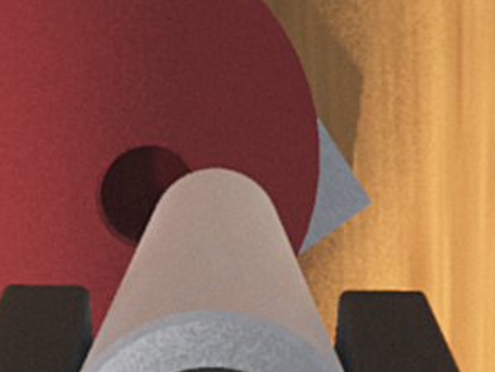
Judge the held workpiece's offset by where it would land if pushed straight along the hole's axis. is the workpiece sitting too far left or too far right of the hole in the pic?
too far right
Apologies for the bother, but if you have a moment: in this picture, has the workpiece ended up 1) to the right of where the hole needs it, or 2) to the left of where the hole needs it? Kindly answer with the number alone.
1
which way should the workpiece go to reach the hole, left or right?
left
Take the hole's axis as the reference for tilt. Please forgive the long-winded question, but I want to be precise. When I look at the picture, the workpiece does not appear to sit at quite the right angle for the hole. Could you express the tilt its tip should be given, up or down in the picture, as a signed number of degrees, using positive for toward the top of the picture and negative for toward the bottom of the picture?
+2°
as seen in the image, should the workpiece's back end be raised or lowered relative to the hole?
it should be lowered.
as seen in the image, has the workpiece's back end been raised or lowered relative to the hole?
it's been raised.
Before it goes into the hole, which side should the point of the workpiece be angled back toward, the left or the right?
It should be angled back toward the left.
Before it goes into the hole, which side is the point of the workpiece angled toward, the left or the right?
It's angled toward the right.
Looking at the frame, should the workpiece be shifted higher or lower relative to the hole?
Lower
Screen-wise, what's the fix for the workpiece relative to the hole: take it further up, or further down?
Take it further down on the screen.
